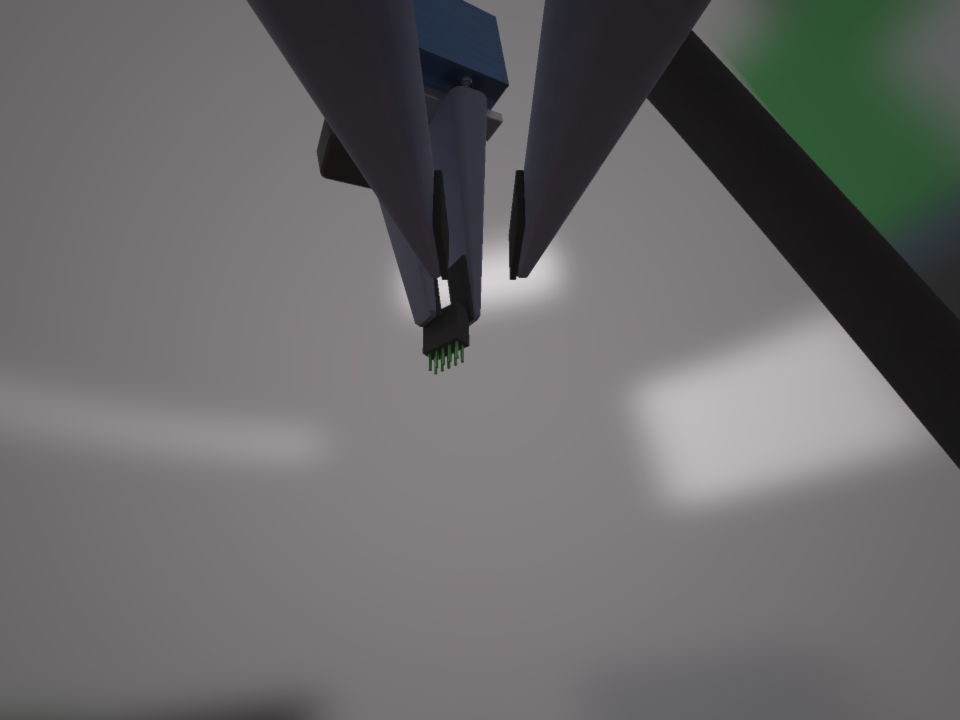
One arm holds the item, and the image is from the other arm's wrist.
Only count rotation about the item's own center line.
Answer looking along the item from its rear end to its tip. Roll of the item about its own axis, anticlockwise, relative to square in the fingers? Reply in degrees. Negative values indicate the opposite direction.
26
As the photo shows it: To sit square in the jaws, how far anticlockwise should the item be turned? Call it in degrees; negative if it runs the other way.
26
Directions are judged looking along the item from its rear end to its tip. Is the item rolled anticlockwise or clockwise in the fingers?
anticlockwise
